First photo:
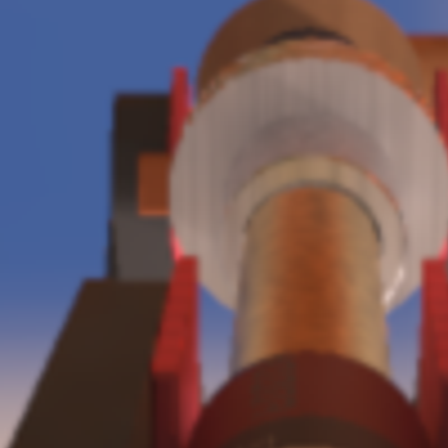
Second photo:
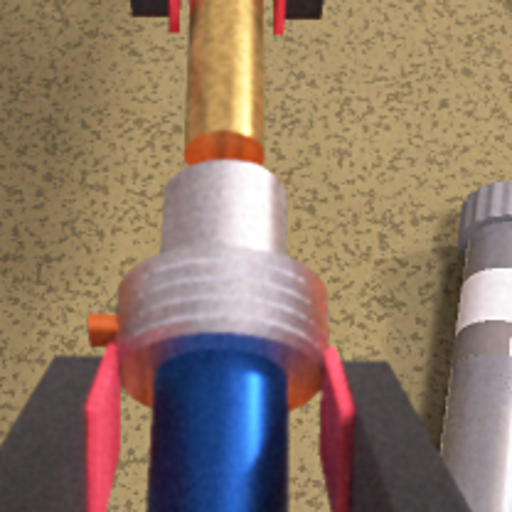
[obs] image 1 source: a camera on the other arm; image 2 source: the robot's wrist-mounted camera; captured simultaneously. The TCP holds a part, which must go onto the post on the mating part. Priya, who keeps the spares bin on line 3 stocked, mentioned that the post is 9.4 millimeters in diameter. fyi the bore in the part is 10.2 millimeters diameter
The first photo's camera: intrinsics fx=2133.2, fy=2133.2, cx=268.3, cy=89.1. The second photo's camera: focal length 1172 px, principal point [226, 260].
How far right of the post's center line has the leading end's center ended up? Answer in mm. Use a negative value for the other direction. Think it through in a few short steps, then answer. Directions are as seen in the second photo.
Leading end at [225, 195], post at [224, 155]
Gap along the axis ≈ 6.7 mm
Pushed straight on, it lands at [225, 147]
Its miss has a component of 1.3 px right
Scale that way ≈ 8.65 px/mm
Offset = 1.3 / 8.65 = 0.2 mm
Final answer: 0.2
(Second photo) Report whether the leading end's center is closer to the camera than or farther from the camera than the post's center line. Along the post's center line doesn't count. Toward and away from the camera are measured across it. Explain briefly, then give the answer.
The second photo: leading end at [225, 195], post at [224, 155]
The first photo: leading end at [312, 247], post at [310, 252]
Let g be the gap along the axis, d the offset away from the second photo's camera, and s the offset to the right in the second photo
s ≈ 0.1 mm
In the second photo it looks 4.4 mm out along the axis: 0.8 g + 0.61 d = 4.4
In the first photo it looks 0.4 mm out along the axis: 0.28 g + 0.96 d = 0.4
Solving: g = 6.7 mm, d = -1.5 mm
Final answer: Closer
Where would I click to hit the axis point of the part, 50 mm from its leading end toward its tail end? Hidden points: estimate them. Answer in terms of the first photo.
[309, 100]
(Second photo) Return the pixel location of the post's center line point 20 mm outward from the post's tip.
[222, 305]
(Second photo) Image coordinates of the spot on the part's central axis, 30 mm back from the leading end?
[219, 444]
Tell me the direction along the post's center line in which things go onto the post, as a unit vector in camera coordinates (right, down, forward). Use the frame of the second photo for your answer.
[0.01, -0.85, 0.53]
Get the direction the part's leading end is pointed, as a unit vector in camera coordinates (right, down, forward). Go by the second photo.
[0.02, -0.85, 0.53]
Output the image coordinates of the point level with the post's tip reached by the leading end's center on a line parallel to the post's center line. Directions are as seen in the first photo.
[312, 274]
